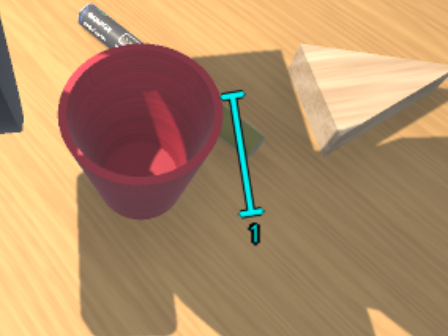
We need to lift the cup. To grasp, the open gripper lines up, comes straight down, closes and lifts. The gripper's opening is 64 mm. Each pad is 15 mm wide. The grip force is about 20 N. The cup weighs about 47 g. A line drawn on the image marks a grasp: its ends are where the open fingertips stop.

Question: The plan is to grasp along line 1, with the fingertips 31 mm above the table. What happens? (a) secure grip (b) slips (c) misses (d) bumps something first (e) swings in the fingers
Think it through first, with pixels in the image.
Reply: Open fingertips: [232, 95] and [251, 212]
Way in: clear.
Between the pads: nothing. They close 9 mm to the side of it.
Answer: c
